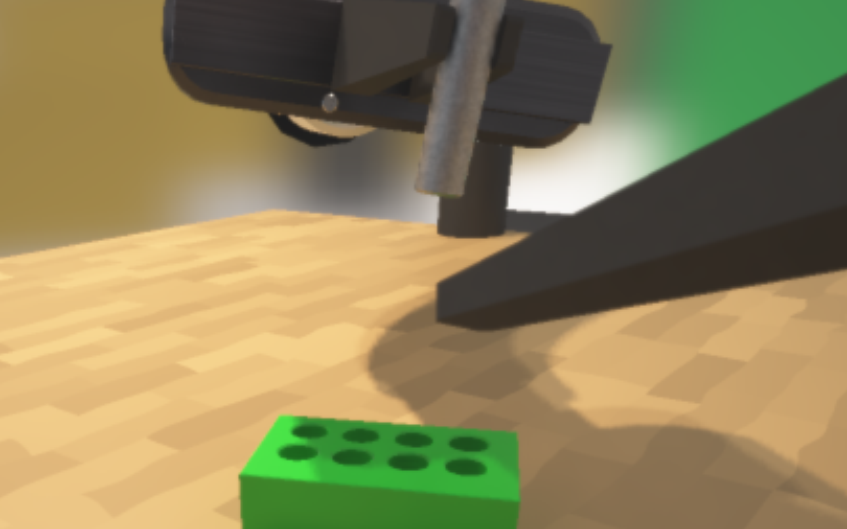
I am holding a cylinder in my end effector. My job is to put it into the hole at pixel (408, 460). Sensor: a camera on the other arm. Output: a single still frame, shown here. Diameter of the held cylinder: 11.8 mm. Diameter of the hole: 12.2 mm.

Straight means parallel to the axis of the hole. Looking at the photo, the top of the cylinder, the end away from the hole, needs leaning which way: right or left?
left
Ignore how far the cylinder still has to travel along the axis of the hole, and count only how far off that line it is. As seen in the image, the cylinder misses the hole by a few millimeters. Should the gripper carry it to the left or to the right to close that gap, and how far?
To the left, 3.2 mm
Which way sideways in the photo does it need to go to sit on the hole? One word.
left
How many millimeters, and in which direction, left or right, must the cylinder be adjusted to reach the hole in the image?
3.2 mm, left
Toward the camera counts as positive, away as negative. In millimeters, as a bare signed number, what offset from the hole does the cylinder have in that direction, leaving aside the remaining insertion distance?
9.8
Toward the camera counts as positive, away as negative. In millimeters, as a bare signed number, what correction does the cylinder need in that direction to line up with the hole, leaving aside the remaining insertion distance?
-9.8
